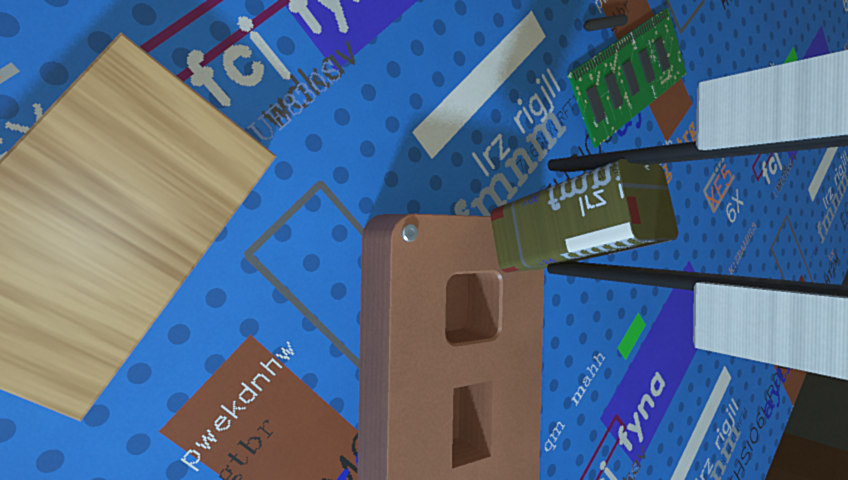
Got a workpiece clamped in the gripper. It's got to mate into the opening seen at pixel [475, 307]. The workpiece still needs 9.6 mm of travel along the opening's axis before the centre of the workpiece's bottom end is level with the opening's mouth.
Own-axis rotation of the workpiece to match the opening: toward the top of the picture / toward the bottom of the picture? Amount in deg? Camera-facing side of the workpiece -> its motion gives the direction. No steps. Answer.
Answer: 2 degrees up
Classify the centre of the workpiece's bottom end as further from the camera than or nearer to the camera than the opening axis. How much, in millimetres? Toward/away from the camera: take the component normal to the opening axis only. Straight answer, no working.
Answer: 5.2 mm further
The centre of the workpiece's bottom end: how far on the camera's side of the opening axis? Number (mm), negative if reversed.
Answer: -5.2
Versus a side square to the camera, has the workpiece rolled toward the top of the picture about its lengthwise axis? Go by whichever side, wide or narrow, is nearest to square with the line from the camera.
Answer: Yes
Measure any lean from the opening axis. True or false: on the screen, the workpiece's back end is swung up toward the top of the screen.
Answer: True
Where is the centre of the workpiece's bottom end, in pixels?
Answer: x=517, y=239
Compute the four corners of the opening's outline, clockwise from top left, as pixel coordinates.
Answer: x=448, y=274, x=501, y=272, x=499, y=337, x=446, y=345
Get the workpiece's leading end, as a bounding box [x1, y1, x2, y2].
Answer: [488, 207, 545, 273]
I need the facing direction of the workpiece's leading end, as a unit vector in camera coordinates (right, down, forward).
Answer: [-0.56, 0.22, 0.80]
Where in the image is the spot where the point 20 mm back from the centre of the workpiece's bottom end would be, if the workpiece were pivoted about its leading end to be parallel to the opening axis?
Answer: x=569, y=241
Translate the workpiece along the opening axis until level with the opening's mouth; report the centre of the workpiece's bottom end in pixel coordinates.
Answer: x=496, y=238
